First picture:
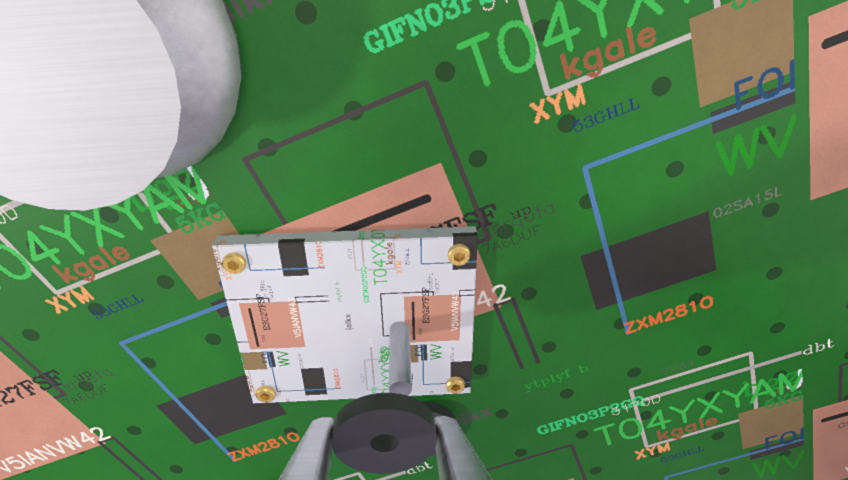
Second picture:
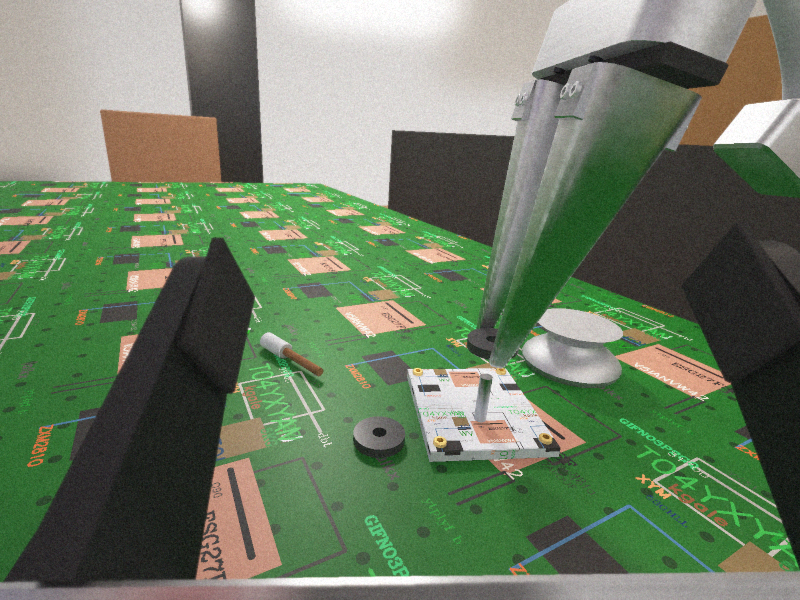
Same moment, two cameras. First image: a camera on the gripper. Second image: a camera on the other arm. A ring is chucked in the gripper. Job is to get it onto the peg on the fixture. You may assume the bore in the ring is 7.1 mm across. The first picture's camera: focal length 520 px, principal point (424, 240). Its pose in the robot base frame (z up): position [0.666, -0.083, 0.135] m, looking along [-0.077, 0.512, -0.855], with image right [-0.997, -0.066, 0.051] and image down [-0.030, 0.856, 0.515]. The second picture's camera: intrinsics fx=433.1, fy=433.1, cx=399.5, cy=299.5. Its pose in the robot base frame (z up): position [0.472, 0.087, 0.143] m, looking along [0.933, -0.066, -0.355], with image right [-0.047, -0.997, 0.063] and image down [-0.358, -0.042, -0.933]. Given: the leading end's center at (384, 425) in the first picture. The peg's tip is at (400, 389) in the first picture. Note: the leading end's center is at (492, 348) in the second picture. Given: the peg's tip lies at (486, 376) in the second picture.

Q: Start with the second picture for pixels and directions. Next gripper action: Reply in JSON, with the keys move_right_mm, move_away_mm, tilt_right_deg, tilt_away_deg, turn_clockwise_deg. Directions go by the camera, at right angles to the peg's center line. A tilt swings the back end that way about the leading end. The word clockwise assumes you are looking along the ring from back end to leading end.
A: {"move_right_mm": -0.7, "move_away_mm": -4.7, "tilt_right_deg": 2, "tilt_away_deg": 2, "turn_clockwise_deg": 0}
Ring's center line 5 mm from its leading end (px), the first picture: (384, 442)
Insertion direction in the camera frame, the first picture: [-0.05, -0.52, 0.86]
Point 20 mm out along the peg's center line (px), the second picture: (491, 340)
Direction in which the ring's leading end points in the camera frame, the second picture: [-0.02, 0.93, 0.37]
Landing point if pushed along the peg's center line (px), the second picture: (488, 372)
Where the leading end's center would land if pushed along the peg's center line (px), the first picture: (385, 384)
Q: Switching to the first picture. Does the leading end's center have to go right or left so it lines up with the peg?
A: Right
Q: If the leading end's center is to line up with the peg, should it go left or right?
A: Right
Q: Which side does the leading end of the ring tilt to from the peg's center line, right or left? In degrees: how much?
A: Left, 1 degree
